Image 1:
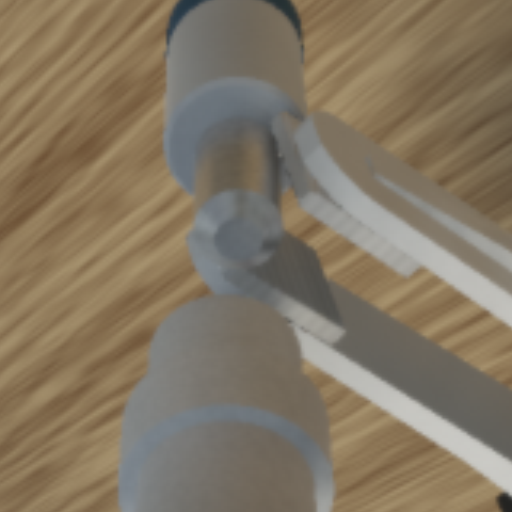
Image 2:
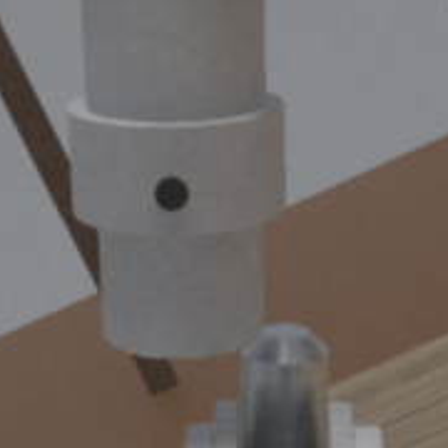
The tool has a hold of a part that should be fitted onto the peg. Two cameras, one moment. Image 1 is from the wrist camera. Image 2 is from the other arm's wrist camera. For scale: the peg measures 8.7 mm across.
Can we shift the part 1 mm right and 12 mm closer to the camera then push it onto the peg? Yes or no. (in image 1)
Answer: Yes. It's already straight, so go ahead.
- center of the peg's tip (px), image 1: (238, 240)
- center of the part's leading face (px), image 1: (225, 357)
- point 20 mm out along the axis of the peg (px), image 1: (240, 350)
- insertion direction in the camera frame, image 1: [0.02, -0.61, 0.79]
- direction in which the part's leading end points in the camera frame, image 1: [0.02, -0.63, 0.77]
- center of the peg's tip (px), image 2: (285, 331)
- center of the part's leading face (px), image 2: (184, 332)
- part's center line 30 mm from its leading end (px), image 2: (173, 13)
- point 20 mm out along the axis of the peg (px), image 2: (287, 133)
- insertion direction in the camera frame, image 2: [-0.01, 0.95, 0.31]
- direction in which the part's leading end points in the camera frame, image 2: [0.01, 0.95, 0.32]
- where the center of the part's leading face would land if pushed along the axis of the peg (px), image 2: (184, 354)
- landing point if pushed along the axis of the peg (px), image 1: (225, 345)
